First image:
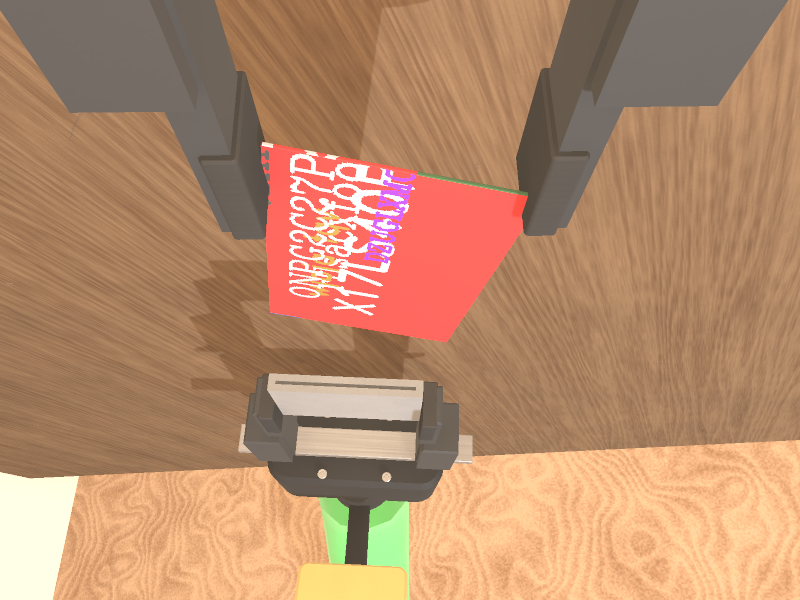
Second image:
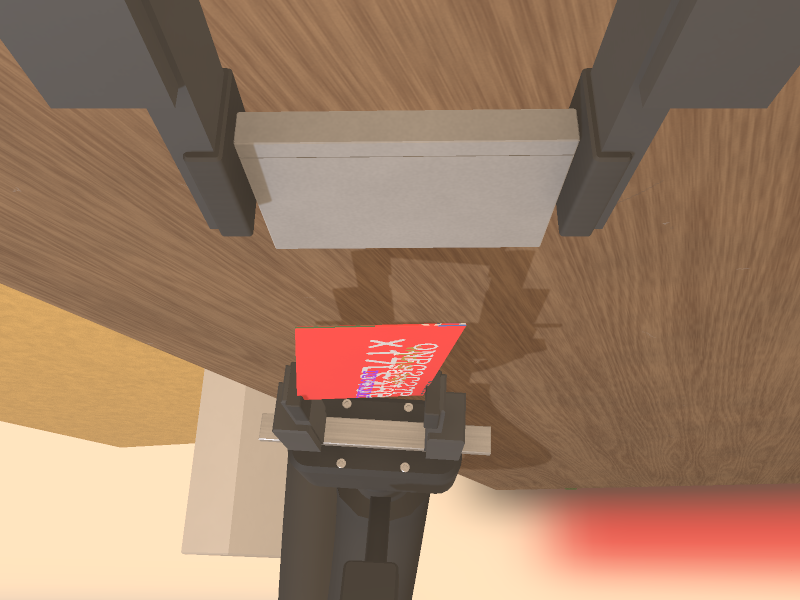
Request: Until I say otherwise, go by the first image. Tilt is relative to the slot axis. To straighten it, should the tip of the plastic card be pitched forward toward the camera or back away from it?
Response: The tip should be pitched forward toward the camera.

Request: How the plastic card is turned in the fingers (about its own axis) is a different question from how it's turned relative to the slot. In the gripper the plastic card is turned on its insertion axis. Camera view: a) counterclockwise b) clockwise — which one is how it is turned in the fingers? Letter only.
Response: b

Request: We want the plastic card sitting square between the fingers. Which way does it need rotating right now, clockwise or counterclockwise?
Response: It needs rotating counterclockwise, by 8°.

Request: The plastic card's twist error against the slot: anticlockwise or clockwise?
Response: The twist error is clockwise.

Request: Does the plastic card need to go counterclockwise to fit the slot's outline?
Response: Yes

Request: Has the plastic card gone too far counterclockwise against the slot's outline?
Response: No

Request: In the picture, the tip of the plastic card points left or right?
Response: left

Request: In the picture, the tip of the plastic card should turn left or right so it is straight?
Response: right

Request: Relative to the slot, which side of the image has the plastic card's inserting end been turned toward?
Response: Left

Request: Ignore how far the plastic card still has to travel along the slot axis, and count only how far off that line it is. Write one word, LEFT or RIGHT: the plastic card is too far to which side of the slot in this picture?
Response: RIGHT

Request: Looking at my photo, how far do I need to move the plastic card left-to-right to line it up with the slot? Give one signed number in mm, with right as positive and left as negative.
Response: -8.3 mm
